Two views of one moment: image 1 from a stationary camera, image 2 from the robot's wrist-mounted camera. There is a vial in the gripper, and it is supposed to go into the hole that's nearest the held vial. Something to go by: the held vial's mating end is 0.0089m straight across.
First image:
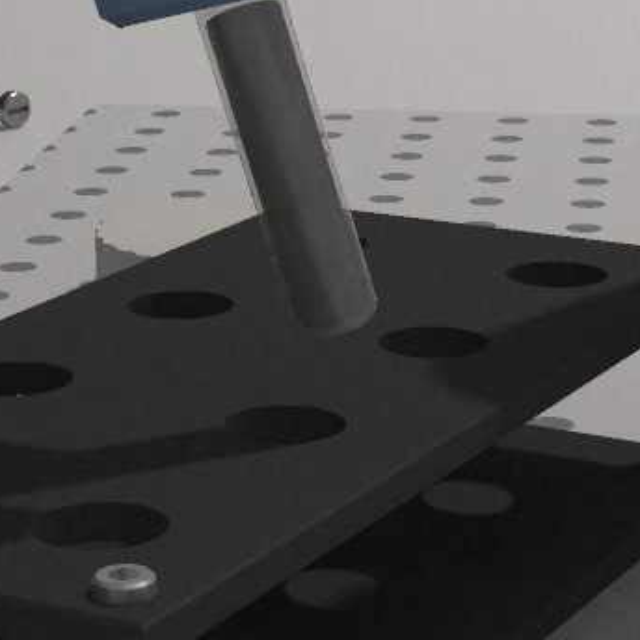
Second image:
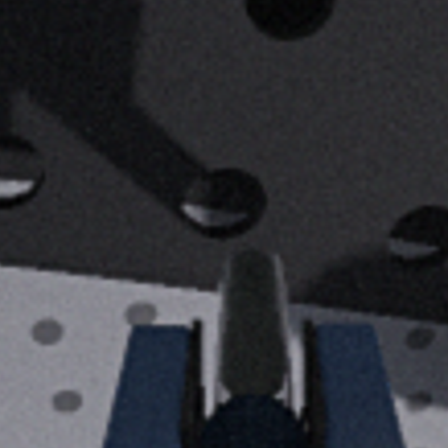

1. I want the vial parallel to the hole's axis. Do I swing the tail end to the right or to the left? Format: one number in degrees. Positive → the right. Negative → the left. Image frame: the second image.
6

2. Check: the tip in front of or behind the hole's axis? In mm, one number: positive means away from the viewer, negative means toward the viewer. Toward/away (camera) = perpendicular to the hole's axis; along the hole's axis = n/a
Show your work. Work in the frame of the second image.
The second image: tip at (252, 270), hole at (225, 204)
The first image: tip at (337, 320), hole at (284, 424)
Let g be the gap along the axis, d the offset away from the second image's camera, and s the offset to the right in the second image
s ≈ 1.3 mm
In the second image it looks 10.2 mm out along the axis: 0.54 g + 0.84 d - 0.01 s = 10.2
In the first image it looks 10.3 mm out along the axis: 0.95 g - 0.01 d + 0.31 s = 10.3
Solving: g = 10.5 mm, d = 5.4 mm
Answer: 5.4

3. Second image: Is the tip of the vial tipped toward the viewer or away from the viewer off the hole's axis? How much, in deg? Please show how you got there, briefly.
If it were straight, the vial would be seen about 36° from end-on
It's seen about 21° from end-on
Its tail end leans 36 - 21 = 15° toward the viewer, so its tip points away from the viewer
Answer: 15 degrees away
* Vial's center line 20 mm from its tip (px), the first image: (280, 138)
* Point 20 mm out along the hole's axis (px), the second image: (245, 282)
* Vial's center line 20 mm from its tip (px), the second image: (253, 328)
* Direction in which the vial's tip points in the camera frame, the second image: [-0.03, -0.47, 0.88]
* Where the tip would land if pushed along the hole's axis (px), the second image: (241, 231)
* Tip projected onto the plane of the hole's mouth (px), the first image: (337, 420)

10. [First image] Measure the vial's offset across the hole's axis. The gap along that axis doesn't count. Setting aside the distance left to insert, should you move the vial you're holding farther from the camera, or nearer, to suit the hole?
Nearer

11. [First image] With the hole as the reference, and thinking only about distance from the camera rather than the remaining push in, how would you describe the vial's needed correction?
Closer to the camera
